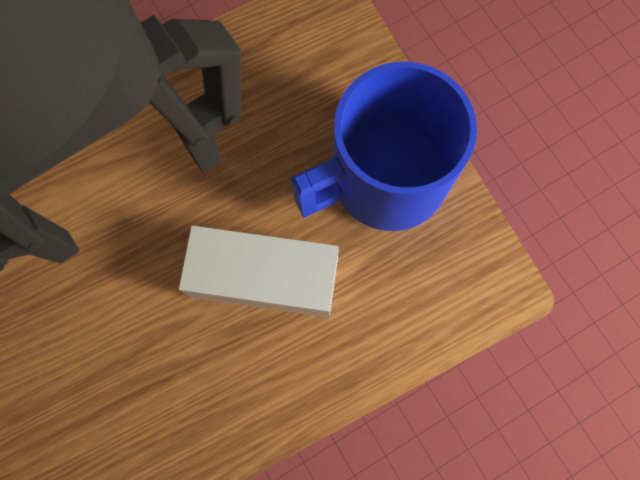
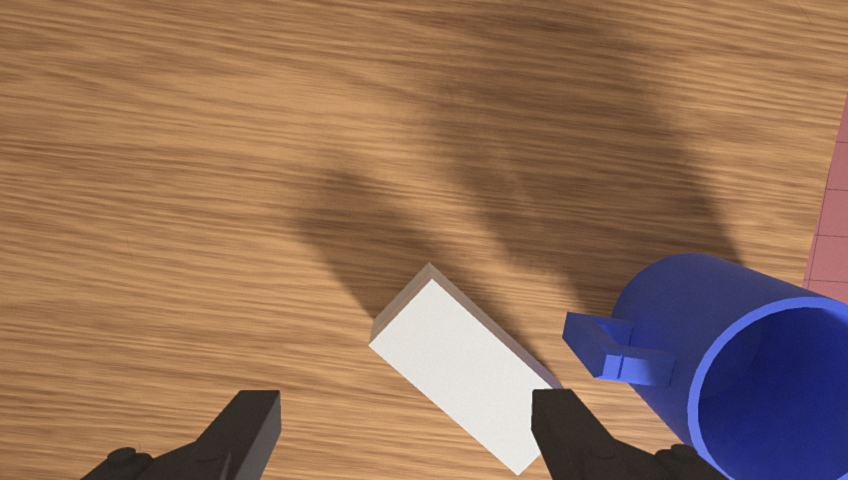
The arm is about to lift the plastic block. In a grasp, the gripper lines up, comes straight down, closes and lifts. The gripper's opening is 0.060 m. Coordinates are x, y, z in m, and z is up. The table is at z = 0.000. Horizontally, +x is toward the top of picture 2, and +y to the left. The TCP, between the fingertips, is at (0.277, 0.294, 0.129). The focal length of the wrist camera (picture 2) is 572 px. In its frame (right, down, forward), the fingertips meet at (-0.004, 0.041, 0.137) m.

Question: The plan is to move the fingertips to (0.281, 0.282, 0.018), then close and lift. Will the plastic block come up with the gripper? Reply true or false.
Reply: false

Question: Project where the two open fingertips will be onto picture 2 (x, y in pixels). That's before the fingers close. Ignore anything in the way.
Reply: (364, 283) and (504, 283)

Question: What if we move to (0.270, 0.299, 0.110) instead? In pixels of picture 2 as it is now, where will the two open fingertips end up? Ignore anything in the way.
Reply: (279, 403) and (498, 402)

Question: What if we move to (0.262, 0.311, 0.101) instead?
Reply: (245, 418) and (452, 417)
